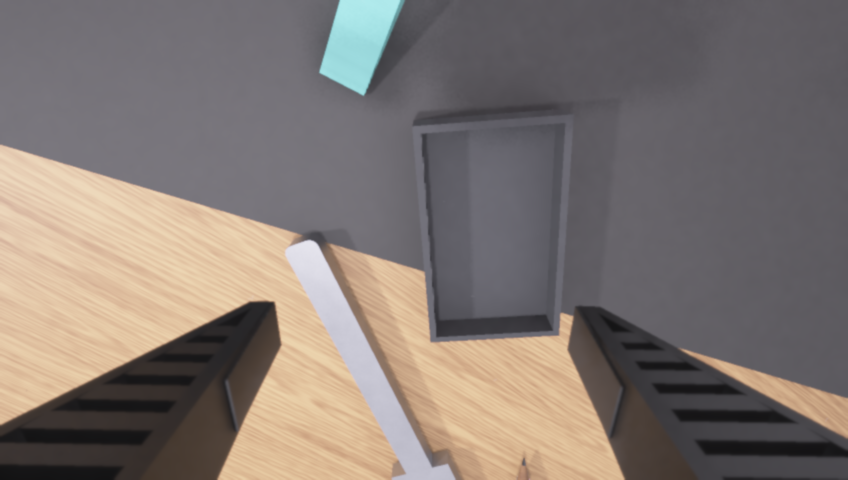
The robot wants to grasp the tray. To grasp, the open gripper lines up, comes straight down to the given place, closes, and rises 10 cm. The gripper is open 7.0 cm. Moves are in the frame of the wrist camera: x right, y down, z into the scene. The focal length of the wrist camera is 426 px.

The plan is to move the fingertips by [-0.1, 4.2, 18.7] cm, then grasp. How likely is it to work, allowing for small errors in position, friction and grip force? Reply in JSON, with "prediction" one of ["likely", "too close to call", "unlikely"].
{"prediction": "unlikely"}
